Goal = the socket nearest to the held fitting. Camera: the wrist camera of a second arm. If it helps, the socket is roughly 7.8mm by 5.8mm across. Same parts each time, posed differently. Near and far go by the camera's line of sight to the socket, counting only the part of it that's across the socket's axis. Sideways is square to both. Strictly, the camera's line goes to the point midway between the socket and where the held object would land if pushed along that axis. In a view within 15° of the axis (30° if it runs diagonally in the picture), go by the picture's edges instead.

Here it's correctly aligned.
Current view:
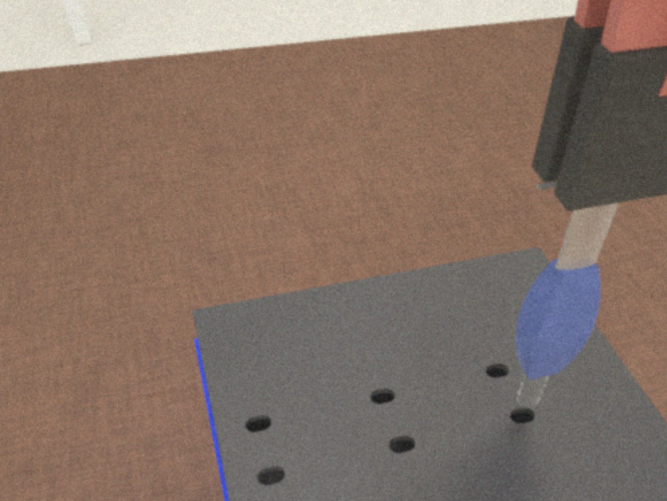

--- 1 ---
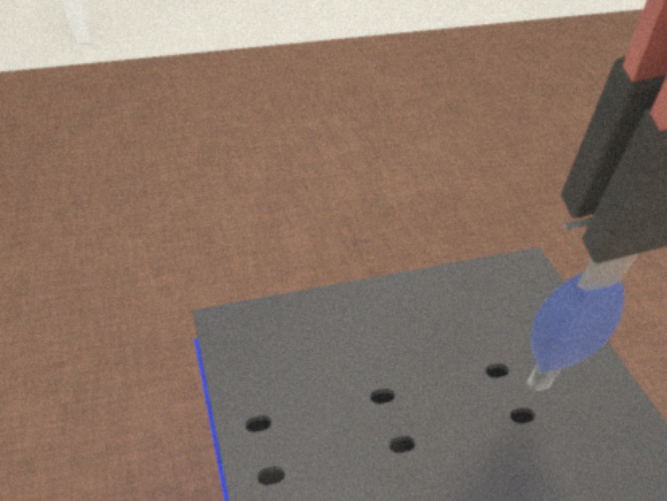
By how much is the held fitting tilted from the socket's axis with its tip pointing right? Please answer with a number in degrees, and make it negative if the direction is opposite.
-5.7
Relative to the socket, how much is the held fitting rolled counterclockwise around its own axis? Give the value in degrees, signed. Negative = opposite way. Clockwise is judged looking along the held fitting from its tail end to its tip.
-1.8
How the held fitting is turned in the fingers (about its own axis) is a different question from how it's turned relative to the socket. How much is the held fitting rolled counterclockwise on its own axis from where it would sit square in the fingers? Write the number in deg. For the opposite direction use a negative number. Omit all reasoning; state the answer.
-1.8
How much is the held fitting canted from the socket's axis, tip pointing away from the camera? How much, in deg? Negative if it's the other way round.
14.2
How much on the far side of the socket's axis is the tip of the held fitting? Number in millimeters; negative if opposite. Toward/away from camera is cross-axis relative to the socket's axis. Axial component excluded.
3.1

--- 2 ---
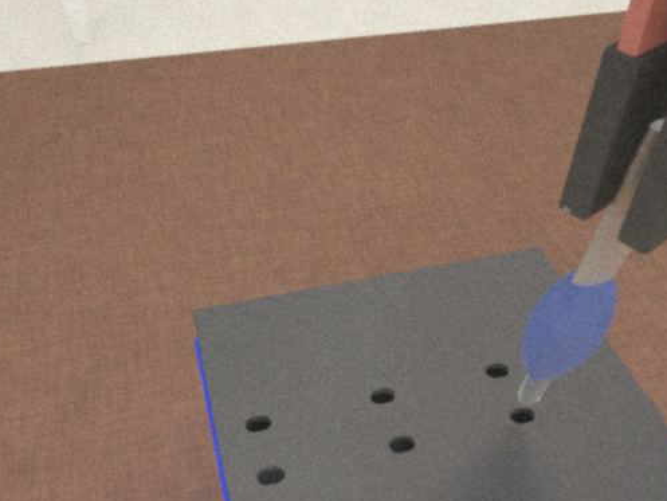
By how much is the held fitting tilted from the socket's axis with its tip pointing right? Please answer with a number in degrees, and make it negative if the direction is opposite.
-5.7
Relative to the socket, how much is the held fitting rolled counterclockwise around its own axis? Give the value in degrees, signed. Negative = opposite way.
0.0
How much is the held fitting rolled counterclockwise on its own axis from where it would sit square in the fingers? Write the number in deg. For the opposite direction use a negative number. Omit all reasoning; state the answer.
-25.6
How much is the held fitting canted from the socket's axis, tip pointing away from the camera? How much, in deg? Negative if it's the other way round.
6.7
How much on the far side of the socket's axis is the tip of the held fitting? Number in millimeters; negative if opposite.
-1.6

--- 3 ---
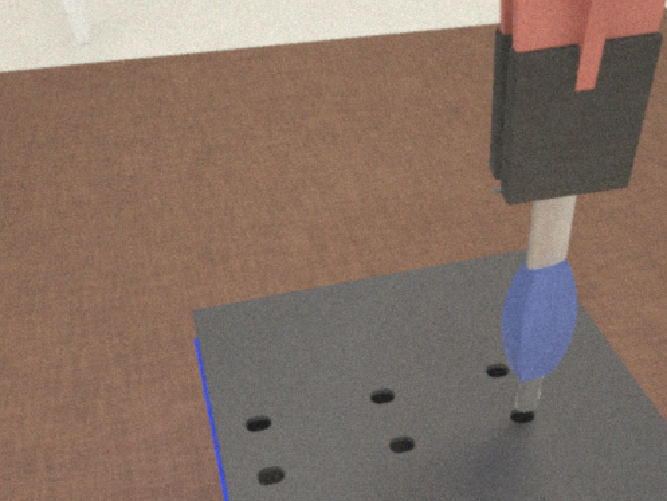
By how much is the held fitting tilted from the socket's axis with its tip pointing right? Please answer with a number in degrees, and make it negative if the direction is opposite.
8.2
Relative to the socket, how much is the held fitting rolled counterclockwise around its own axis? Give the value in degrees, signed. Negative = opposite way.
2.7
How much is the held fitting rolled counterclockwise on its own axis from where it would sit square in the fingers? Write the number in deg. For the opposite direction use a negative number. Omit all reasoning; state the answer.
13.9
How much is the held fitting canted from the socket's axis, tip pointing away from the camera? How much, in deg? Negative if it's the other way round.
-1.9
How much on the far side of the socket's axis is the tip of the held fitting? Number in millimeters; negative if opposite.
0.2
